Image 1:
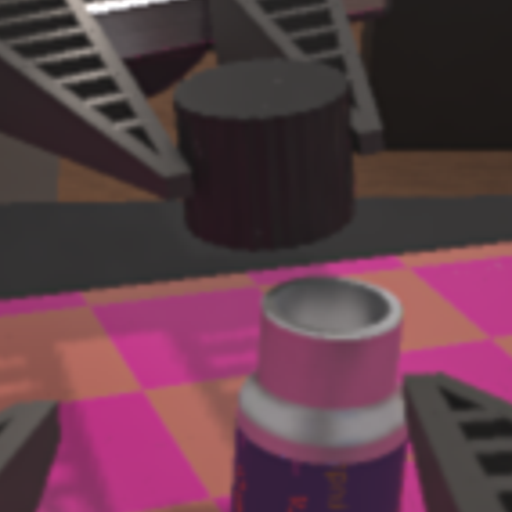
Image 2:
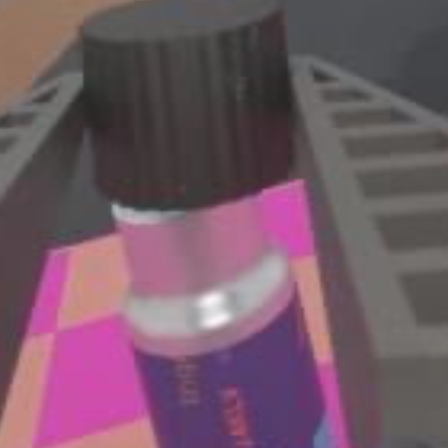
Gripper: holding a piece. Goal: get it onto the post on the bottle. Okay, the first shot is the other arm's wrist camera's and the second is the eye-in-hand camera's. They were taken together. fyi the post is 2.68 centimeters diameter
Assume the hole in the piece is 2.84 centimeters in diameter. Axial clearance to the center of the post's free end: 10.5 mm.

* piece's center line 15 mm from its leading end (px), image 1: (265, 142)
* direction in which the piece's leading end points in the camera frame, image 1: [0.04, 0.94, 0.35]
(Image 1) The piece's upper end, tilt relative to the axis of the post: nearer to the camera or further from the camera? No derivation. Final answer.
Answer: nearer
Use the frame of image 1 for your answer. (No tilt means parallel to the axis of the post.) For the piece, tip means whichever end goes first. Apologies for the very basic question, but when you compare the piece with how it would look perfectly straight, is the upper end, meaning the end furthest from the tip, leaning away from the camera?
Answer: No
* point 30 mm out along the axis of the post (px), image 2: (142, 33)
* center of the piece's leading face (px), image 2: (196, 167)
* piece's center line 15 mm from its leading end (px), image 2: (187, 80)
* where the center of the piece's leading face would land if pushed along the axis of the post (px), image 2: (211, 226)
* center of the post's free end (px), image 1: (332, 303)
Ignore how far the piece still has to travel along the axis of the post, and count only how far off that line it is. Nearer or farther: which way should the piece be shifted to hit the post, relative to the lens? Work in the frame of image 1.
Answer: Nearer
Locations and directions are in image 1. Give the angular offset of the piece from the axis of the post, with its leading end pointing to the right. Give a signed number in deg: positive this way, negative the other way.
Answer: +7.4
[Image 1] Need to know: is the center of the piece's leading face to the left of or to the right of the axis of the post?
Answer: left
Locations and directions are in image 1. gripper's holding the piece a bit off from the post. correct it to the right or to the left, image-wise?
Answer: to the right
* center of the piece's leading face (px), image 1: (270, 213)
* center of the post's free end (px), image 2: (181, 184)
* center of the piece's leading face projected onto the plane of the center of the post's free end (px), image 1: (267, 262)
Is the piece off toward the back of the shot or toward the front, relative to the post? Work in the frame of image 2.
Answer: Toward the front
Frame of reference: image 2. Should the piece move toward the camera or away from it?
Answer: away
